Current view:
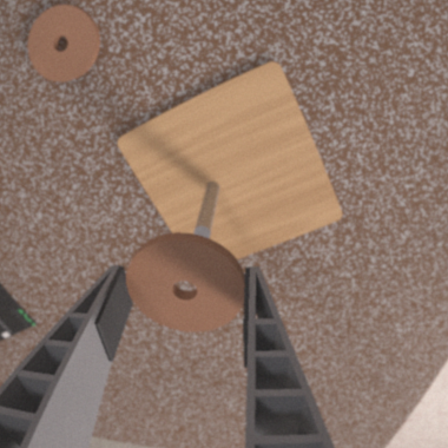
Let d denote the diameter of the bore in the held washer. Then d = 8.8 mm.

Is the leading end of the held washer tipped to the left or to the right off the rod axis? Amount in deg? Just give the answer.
Right, 0.2°

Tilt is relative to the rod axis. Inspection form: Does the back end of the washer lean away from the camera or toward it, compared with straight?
The back end leans 2.0° away from the camera.

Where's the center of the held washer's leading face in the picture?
(186, 281)

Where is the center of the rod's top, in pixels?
(202, 233)

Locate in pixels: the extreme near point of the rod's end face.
(203, 226)

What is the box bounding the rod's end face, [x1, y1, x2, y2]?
[193, 225, 210, 240]

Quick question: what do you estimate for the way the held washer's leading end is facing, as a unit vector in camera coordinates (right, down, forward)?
[0.03, -0.55, 0.83]

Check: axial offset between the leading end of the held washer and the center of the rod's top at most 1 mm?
No

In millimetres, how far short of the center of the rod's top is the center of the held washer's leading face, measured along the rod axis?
37.6 mm

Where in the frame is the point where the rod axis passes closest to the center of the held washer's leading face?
(189, 287)

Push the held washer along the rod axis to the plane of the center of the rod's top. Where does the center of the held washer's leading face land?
(199, 228)
